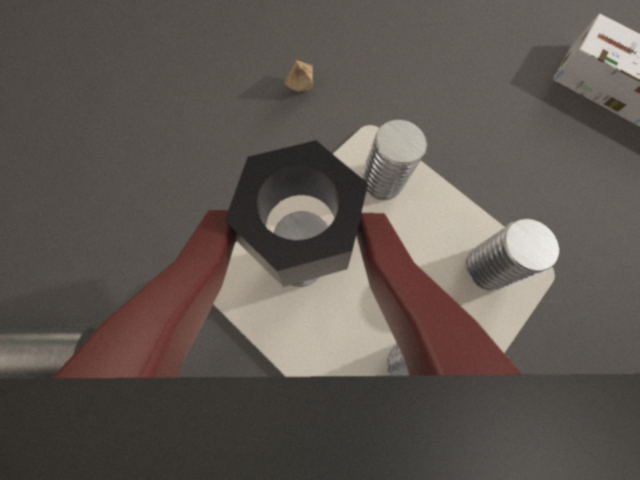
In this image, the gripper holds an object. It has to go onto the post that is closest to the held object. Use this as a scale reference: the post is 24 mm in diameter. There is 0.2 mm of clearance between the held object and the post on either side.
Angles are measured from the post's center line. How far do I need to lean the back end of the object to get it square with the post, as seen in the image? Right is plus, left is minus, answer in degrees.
4.4°
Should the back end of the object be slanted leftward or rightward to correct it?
It should be slanted rightward.
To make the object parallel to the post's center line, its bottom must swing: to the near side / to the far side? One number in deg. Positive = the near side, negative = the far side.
0.5
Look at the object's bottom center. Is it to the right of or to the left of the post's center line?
Left
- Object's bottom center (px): (300, 226)
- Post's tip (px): (302, 237)
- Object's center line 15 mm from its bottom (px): (298, 209)
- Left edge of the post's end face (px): (274, 234)
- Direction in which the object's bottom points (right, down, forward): [0.00, 0.34, 0.94]
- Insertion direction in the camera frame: [-0.08, 0.34, 0.94]
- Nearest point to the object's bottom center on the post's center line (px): (304, 222)
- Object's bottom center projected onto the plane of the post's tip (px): (299, 240)
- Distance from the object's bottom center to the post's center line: 2 mm
